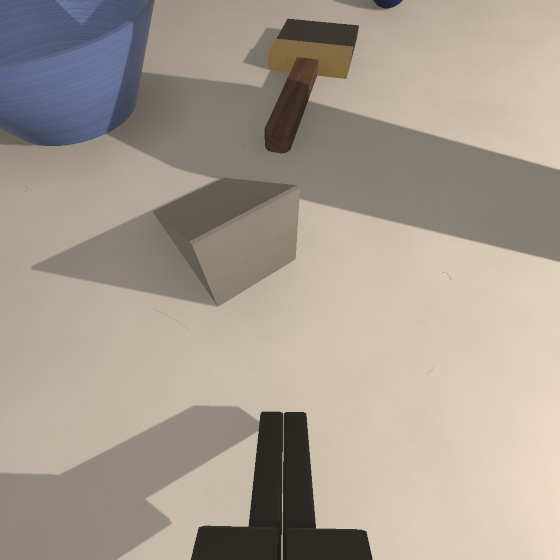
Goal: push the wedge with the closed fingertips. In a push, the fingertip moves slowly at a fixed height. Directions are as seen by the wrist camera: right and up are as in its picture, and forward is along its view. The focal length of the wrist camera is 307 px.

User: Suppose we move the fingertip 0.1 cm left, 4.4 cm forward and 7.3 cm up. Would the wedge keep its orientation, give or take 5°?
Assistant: No.

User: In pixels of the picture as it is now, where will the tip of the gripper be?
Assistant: (280, 236)

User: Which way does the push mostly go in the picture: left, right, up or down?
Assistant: up

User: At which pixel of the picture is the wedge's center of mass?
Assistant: (226, 228)
